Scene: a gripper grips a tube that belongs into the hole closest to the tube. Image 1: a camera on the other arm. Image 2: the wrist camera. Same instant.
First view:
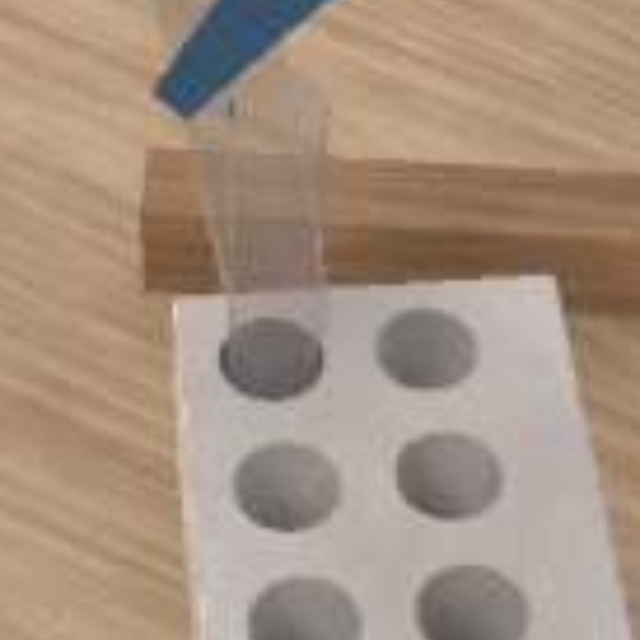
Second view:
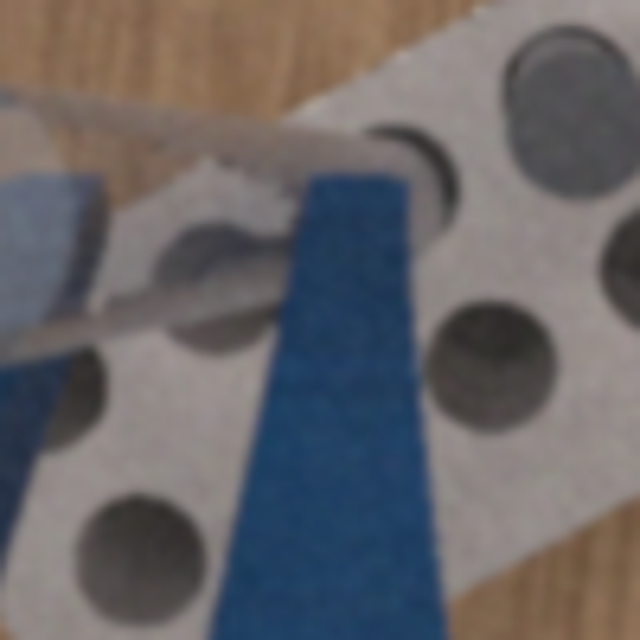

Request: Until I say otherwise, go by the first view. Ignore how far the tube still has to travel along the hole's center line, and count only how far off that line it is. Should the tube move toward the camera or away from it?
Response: toward
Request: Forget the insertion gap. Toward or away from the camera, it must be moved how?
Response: Toward the camera
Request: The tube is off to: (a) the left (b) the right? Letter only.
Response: a
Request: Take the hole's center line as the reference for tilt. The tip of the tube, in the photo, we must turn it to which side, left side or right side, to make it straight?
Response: left
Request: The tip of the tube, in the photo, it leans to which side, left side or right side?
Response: right
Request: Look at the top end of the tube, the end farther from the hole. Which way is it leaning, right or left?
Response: Left
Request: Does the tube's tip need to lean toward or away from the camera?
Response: It needs to lean toward the camera.
